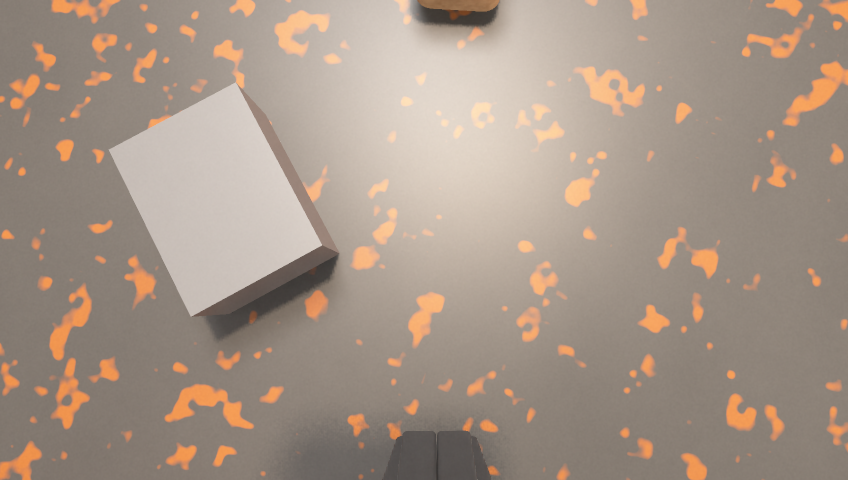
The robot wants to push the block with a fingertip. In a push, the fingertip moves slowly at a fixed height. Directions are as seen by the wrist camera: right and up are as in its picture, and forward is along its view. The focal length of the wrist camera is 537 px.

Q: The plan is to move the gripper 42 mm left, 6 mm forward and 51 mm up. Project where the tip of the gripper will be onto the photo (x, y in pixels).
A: (265, 258)

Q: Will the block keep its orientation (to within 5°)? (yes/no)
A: yes
